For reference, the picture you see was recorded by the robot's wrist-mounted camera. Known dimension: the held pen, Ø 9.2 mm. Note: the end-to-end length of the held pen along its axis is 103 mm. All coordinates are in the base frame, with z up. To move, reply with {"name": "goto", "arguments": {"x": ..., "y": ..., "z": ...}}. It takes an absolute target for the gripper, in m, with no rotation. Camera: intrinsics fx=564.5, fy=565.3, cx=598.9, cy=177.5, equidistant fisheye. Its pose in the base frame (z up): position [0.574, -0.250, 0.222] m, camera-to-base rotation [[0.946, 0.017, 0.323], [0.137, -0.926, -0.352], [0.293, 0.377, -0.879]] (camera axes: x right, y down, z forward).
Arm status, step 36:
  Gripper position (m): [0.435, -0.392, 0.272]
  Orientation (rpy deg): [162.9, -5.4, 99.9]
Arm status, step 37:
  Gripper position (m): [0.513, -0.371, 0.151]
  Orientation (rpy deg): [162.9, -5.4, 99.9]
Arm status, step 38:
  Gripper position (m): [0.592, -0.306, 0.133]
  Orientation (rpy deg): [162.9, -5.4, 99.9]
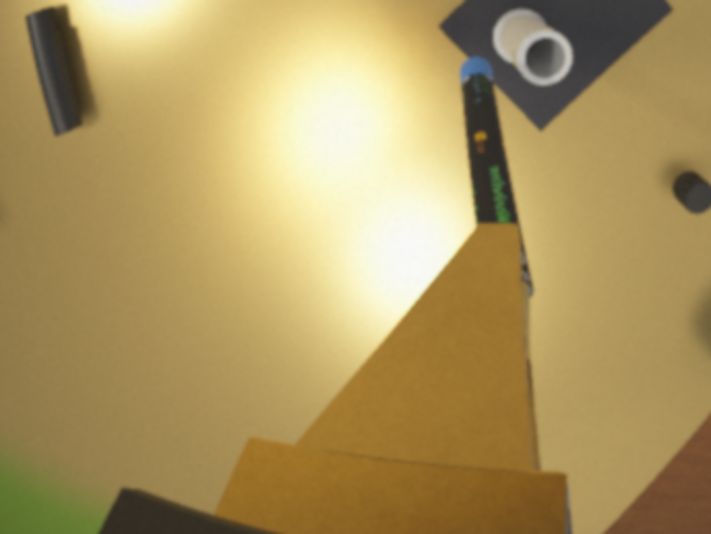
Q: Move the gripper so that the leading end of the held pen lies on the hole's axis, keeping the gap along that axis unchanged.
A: {"name": "goto", "arguments": {"x": 0.614, "y": -0.302, "z": 0.133}}
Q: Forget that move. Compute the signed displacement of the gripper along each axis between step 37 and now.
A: [0.079, 0.065, -0.018]
